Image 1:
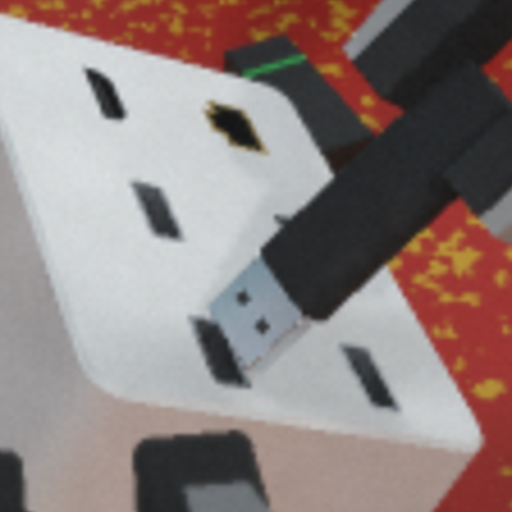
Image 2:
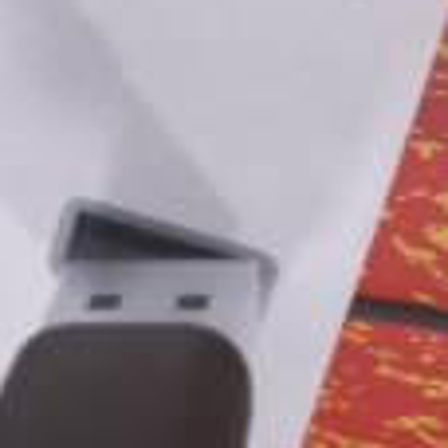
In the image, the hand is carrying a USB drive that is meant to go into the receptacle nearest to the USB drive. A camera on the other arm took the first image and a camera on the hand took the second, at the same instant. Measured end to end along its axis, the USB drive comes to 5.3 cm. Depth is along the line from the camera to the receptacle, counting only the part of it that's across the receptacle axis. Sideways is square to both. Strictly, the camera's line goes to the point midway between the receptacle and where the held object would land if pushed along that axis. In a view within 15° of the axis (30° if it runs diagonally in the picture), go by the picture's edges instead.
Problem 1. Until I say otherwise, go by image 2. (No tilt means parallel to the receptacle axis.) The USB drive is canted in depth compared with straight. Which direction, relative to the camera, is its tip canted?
Away from the camera

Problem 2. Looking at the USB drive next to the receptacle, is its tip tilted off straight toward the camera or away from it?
Its tip is tilted off away from the camera.

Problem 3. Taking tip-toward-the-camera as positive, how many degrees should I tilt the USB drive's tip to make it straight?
18 degrees

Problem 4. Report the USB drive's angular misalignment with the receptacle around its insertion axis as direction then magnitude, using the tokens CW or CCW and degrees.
CCW 17

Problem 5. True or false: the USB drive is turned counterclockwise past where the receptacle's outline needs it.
True

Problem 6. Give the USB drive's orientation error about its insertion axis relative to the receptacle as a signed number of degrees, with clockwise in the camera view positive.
-17°

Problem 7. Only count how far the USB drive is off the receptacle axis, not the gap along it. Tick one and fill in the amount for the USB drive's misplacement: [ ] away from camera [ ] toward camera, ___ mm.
Toward camera, 1 mm

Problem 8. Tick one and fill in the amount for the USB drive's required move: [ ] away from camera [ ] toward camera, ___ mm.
Away from camera, 1 mm
